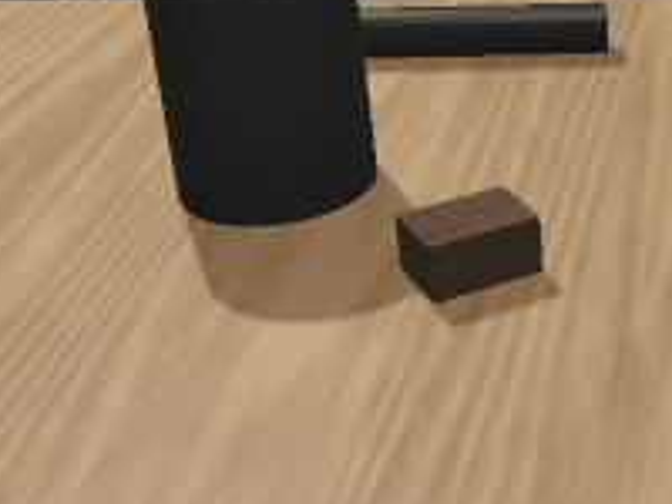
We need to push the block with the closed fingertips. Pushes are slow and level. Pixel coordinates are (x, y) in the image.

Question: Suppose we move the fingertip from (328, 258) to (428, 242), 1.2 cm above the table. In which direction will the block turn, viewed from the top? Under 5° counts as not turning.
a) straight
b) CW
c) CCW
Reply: a
